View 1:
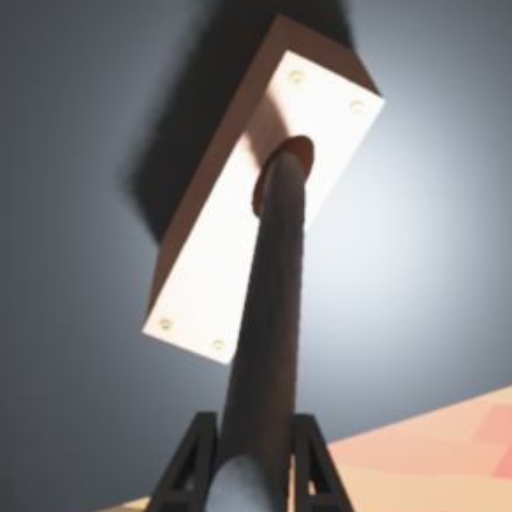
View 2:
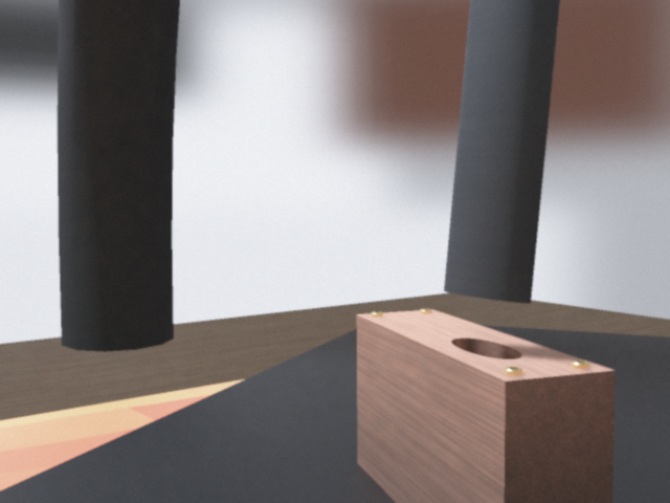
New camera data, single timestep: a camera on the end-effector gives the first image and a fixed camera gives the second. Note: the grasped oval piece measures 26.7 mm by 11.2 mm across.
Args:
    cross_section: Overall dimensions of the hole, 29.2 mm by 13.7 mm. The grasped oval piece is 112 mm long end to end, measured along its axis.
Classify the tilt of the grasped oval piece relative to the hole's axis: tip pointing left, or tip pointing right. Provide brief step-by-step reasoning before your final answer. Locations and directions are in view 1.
Tip at (285,199)
50 mm back along its center line: (273,296)
If it were straight, that would be at (297,305)
The difference has a component of 22.7 px left
At about 4.92 px/mm, that's 22.7 / 4.92 = 4.6 mm
Its rear end leans asin(4.6 / 50) = 5° that way, so its tip points right
Answer: Right

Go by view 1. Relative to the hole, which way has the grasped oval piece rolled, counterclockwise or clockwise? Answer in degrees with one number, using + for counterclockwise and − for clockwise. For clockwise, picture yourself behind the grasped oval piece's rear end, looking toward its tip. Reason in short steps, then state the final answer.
Across its tip, its midline runs from (264,199) to (306,200)
Matched to the hole, that would run from (266,190) to (304,209)
So it's rolled about 26° counterclockwise
Answer: +26

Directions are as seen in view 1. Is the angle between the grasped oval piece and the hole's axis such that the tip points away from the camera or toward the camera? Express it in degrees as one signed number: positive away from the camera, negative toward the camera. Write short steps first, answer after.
Tip at (285,199)
50 mm back along its center line: (273,296)
If it were straight, that would be at (297,305)
The difference has a component of 10.2 px toward the camera
At about 4.13 px/mm, that's 10.2 / 4.13 = 2.5 mm
Its rear end leans asin(2.5 / 50) = 3° that way, so its tip points away from the camera
Answer: +3

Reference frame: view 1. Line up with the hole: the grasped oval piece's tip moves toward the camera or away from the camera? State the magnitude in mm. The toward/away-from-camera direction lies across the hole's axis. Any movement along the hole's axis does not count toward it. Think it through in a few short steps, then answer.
View 1: tip at (285,199), hole at (282,178)
View 2: tip at (485,296), hole at (485,347)
Let g be the gap along the axis, d the offset away from view 1's camera, and s the offset to the right in view 1
s ≈ 0.0 mm
In view 1 it looks 5.6 mm out along the axis: 0.4 g + 0.92 d = 5.6
In view 2 it looks 13.5 mm out along the axis: 0.98 g + 0.09 d - 0.18 s = 13.5
Solving: g = 13.8 mm, d = 0.1 mm
Answer: Toward, 0.1 mm
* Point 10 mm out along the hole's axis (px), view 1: (284,193)
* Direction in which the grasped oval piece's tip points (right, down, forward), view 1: [0.07, -0.58, 0.81]
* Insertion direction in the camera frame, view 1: [-0.03, -0.62, 0.79]
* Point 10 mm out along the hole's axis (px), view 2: (485,311)
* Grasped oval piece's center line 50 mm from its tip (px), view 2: (503,109)
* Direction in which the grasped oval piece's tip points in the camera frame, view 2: [-0.09, 1.00, 0.03]
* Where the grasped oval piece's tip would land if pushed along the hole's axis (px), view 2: (485,347)
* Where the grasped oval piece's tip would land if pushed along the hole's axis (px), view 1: (282,178)
